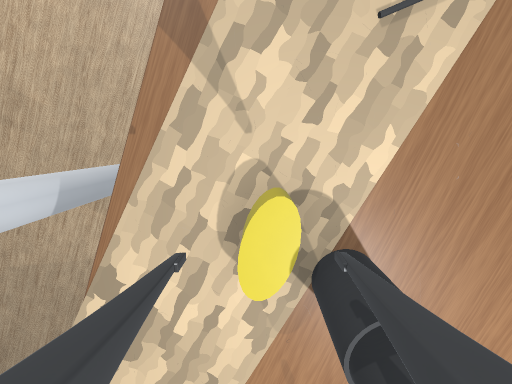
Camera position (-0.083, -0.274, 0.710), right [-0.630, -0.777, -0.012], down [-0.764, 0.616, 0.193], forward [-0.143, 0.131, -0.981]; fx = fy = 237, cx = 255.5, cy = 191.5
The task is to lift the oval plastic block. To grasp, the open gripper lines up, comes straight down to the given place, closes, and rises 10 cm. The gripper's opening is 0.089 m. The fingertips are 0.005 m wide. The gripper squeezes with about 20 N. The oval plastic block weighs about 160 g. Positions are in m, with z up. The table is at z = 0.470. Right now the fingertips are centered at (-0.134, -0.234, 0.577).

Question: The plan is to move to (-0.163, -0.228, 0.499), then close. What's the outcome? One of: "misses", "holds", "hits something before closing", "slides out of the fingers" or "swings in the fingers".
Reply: holds

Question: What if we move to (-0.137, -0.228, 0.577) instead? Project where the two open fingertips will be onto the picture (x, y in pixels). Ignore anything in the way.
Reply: (181, 264) and (328, 263)

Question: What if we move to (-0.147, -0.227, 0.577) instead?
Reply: (192, 276) and (337, 276)

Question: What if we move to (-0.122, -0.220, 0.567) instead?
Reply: (163, 246) and (301, 246)

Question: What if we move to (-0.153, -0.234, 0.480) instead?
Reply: (227, 225) and (315, 224)

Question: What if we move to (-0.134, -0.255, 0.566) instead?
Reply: (215, 228) and (356, 227)

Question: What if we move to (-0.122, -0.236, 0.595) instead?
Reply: (163, 252) and (335, 251)

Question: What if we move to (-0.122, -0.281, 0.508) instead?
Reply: (241, 176) and (345, 175)

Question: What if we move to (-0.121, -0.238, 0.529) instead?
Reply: (197, 212) and (309, 211)
